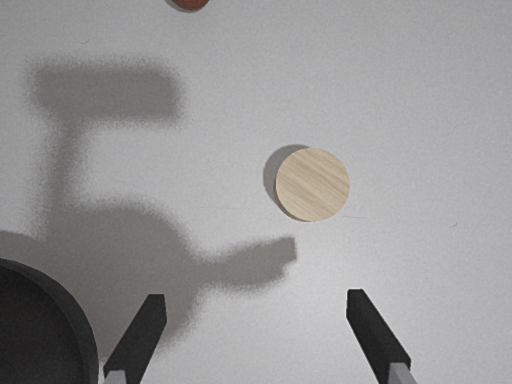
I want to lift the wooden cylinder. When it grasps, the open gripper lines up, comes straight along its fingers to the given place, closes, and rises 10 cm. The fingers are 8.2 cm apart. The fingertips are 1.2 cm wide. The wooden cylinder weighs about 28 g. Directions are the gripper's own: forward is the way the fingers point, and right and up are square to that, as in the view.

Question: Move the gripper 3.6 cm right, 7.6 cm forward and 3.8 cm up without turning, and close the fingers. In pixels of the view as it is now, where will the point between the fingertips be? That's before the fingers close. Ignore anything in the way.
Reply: (305, 187)

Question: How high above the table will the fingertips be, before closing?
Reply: 1.5 cm

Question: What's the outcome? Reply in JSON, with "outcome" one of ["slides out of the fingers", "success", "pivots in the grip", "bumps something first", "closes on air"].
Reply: {"outcome": "success"}

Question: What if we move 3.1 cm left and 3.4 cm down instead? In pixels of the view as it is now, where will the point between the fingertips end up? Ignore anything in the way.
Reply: (193, 369)

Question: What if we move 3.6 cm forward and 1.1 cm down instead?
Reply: (255, 283)

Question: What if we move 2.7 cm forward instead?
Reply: (255, 274)

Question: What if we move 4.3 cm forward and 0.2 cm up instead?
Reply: (255, 258)

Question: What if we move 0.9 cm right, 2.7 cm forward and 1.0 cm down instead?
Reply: (271, 291)

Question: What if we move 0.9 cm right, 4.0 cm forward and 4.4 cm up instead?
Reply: (269, 191)

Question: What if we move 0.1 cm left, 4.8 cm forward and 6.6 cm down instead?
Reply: (255, 347)

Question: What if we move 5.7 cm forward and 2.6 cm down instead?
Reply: (256, 287)
